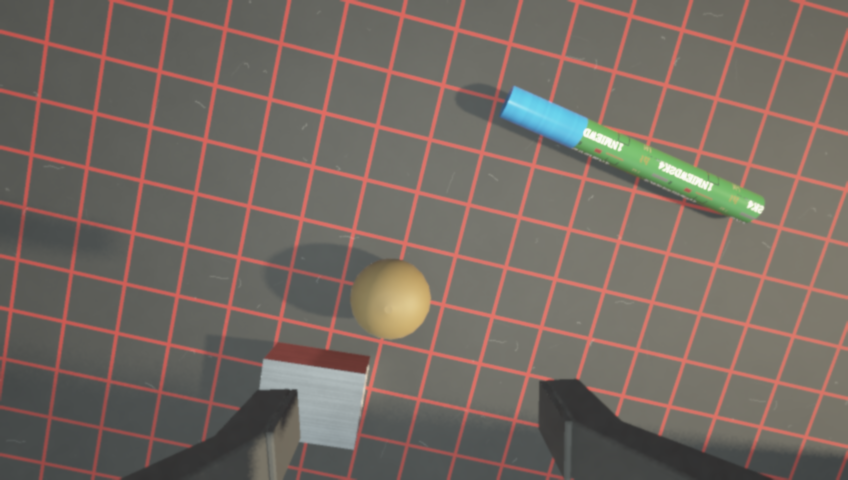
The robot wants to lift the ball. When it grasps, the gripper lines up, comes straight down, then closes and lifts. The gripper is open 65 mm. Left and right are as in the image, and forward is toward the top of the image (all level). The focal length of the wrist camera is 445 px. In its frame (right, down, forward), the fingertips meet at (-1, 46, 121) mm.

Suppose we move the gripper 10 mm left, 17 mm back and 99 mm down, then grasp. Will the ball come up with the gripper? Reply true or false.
false

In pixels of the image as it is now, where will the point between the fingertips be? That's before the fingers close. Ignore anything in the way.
(396, 340)

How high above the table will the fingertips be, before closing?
23 mm

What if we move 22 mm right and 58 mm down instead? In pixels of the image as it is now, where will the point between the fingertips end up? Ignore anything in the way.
(473, 335)

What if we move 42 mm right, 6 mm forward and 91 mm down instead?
(505, 298)

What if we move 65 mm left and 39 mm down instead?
(235, 355)

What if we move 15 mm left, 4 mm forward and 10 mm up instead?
(357, 416)
